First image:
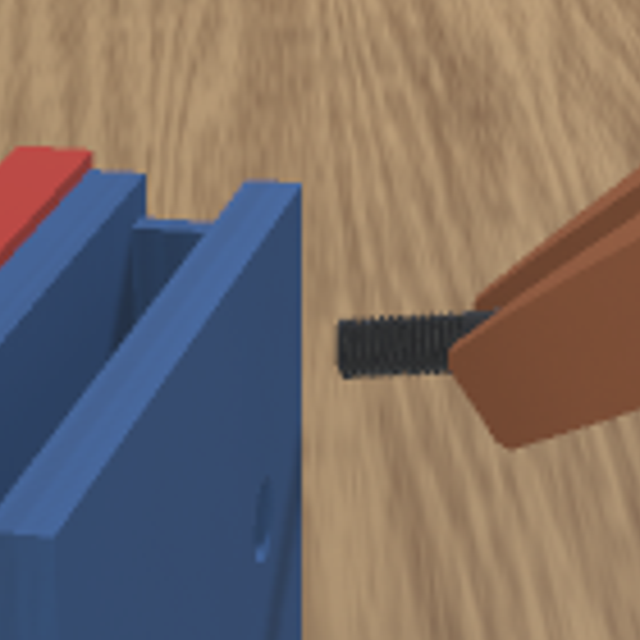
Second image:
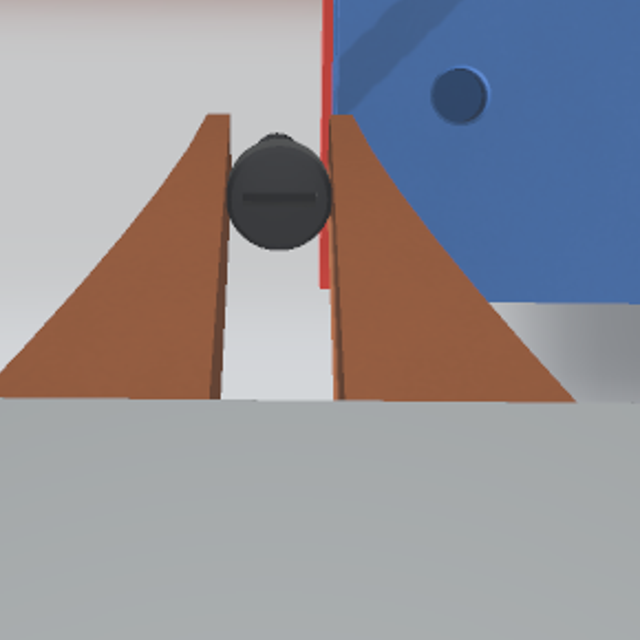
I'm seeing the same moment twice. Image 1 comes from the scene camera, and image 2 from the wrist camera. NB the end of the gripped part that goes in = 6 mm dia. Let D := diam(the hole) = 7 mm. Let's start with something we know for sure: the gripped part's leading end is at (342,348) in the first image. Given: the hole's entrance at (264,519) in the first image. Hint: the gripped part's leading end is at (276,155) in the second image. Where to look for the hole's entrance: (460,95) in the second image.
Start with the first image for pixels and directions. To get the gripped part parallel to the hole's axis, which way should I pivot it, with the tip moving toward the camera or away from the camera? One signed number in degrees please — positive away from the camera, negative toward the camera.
-4
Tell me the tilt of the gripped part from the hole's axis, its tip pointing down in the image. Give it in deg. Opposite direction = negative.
7
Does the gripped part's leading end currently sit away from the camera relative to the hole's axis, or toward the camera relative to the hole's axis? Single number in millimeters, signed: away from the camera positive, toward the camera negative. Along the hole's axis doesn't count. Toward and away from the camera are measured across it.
18.4
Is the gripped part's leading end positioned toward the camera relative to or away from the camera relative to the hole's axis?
Away
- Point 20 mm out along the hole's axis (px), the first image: (483,539)
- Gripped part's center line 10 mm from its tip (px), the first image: (444,343)
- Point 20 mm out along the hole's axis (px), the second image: (484,95)
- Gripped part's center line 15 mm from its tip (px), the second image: (278,179)
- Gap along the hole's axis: 2.2 mm
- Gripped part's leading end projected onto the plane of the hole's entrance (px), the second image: (277,154)
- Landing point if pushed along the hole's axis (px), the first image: (319,347)
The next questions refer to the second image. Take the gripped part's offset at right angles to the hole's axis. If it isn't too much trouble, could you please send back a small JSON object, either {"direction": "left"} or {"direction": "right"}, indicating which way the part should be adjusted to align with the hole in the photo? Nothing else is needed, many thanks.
{"direction": "right"}
